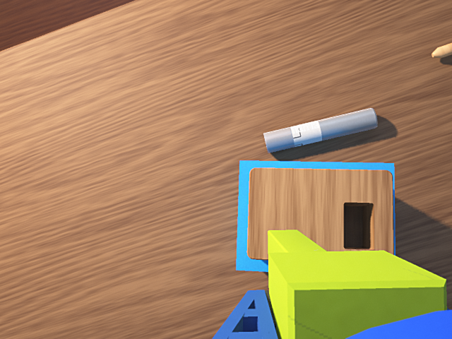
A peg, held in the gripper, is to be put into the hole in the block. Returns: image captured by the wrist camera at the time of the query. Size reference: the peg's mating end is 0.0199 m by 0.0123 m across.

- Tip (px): (283, 254)
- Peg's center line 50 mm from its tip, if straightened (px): (283, 264)

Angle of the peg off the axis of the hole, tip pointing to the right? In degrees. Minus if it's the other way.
-8

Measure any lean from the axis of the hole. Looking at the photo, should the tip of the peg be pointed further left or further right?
It should be pointed further right.

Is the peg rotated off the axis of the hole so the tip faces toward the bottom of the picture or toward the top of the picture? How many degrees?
Up, 7 degrees

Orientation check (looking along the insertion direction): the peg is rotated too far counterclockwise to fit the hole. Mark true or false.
True

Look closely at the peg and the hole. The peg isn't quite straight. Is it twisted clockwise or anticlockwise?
anticlockwise
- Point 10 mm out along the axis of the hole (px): (362, 225)

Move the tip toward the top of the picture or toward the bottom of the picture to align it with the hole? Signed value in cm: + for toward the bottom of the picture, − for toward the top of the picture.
-1.17

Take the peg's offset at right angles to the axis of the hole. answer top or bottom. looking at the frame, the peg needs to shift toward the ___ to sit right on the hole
top
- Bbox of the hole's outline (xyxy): [343, 202, 374, 250]
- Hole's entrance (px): (358, 225)
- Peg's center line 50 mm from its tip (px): (309, 287)
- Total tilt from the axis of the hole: 11 degrees
